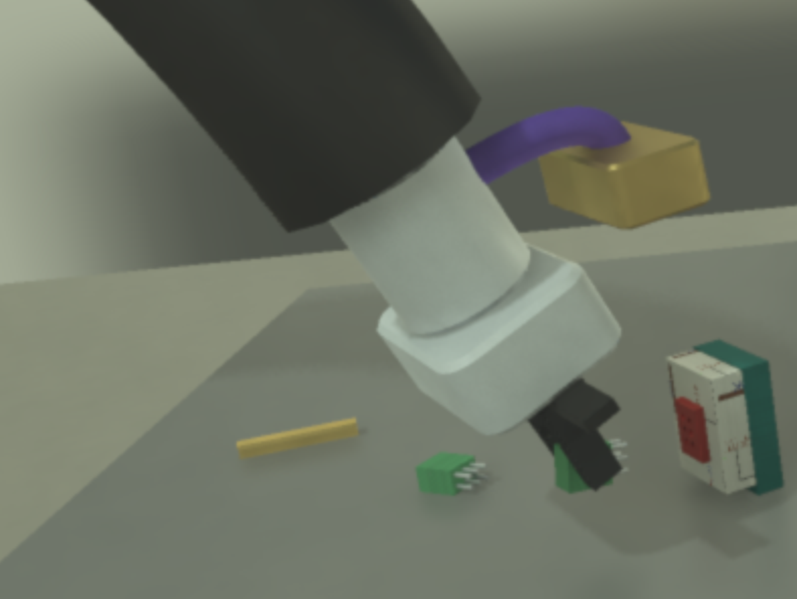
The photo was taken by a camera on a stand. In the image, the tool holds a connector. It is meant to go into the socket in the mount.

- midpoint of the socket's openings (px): [687, 431]
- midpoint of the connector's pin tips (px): [623, 455]
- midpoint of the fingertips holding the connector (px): [592, 468]
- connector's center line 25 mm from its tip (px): [563, 468]
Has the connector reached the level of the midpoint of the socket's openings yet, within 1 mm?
no
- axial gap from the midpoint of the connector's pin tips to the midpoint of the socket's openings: 29.7 mm
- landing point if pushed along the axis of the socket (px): [691, 433]
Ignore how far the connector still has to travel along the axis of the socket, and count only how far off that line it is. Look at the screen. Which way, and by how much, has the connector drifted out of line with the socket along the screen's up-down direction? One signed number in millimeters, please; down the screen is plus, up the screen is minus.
+1.3 mm
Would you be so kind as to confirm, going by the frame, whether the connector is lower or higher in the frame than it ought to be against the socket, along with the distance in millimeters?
Lower, 1.3 mm
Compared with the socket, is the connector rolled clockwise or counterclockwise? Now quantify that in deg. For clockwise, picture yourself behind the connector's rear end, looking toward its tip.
Can't tell exactly from this view: probably between 21 deg clockwise and 8 deg counterclockwise. A closer look or another angle would help.
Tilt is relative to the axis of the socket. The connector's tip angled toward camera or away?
away
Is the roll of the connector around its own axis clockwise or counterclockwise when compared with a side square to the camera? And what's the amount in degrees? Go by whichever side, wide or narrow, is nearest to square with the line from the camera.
Unclear from this view: somewhere between 42 deg clockwise and 12 deg clockwise. I'd look again from closer, or from another side.
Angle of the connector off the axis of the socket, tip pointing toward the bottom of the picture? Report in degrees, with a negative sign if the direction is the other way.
5
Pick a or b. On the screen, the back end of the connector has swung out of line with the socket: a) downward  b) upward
b
